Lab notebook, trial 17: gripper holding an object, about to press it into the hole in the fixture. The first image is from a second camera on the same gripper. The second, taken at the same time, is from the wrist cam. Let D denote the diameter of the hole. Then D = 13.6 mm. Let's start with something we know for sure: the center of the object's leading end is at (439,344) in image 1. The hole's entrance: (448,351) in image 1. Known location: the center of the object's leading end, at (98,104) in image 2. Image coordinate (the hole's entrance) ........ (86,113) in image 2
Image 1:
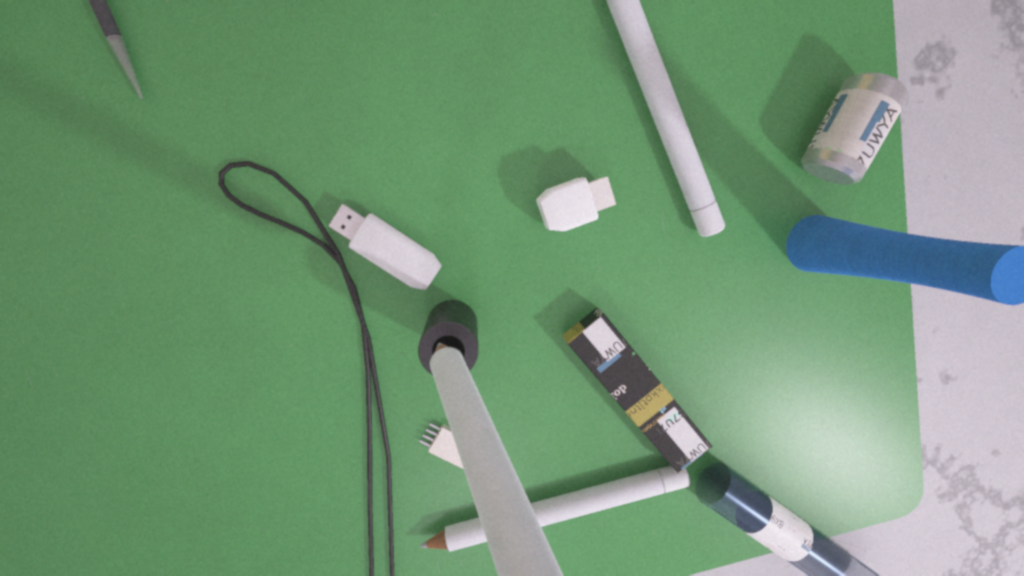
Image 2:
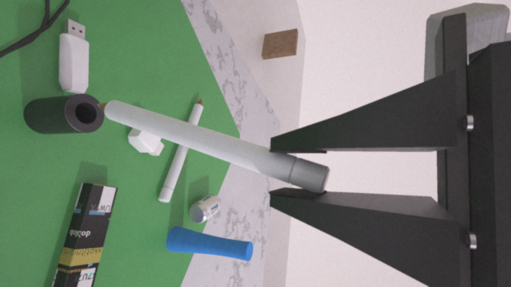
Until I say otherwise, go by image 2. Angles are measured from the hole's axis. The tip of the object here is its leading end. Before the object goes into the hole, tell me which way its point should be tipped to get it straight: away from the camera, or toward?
Toward
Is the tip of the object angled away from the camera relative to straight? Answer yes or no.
yes
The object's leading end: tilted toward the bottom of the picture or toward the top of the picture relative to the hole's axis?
Up
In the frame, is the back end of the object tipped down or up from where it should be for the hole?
down
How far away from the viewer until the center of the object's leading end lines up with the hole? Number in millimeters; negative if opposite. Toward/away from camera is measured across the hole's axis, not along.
-3.8
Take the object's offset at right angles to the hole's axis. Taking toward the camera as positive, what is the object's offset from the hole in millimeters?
-3.8 mm
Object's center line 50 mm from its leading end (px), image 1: (468,417)
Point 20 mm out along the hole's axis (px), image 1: (445,368)
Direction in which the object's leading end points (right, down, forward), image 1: [-0.30, -0.36, 0.88]
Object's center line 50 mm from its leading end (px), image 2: (156,124)
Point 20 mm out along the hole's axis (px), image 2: (108,111)
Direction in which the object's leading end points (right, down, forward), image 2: [-0.89, -0.28, 0.37]
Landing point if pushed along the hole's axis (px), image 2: (90,105)
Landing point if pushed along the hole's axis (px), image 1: (440,339)
